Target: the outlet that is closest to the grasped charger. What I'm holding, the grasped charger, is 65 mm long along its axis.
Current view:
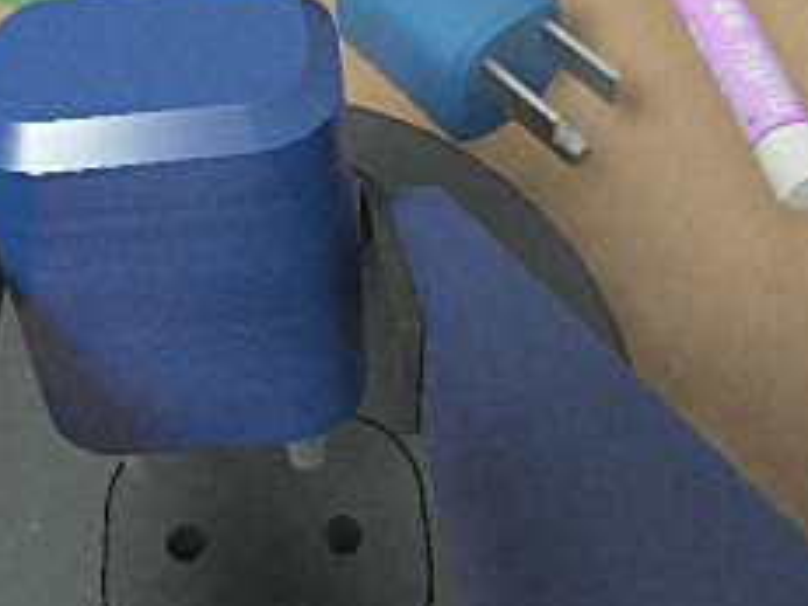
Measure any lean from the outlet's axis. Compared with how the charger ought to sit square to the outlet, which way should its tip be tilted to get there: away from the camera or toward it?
Away from the camera
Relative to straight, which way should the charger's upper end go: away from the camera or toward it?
Its upper end should go toward the camera.
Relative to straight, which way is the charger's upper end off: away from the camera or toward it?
Its upper end is off away from the camera.
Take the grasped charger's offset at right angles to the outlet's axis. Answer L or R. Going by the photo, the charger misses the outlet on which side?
L
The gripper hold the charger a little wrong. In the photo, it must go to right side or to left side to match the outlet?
Right side
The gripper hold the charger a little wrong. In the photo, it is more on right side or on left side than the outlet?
Left side
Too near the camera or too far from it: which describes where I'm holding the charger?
Too far from it.
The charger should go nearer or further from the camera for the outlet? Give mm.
Nearer, 4.1 mm.
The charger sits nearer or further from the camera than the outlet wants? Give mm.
Further, 4.1 mm.
